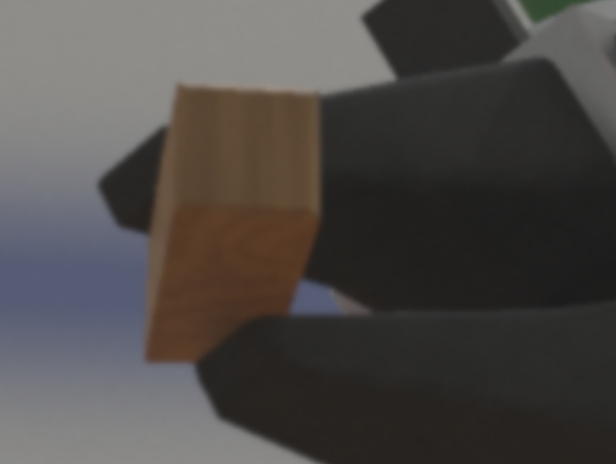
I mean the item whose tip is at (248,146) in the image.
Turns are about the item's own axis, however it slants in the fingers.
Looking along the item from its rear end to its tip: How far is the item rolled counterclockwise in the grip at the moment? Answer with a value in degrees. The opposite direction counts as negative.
27
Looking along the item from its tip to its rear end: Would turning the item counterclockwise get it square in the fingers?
Yes
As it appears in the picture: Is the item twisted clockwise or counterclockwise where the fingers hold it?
Clockwise
